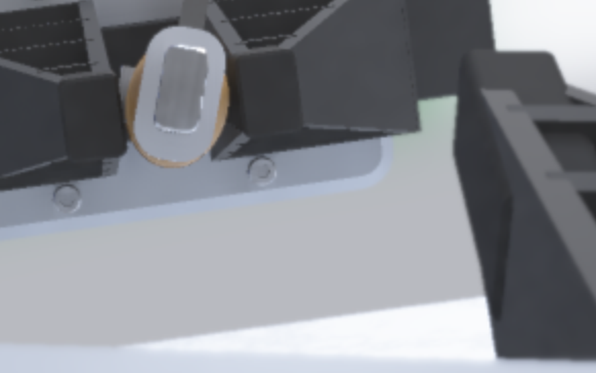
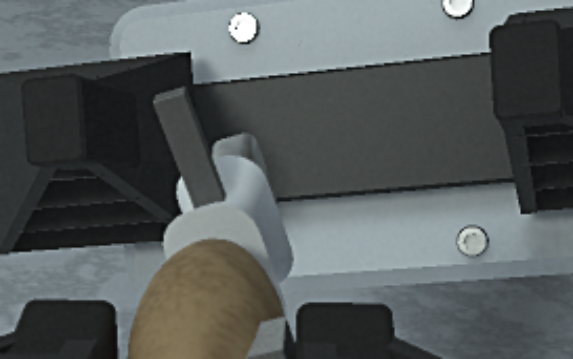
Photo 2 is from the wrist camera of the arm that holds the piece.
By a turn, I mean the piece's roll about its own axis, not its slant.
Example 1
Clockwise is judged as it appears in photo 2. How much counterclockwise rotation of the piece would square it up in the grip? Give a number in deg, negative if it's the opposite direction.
-18
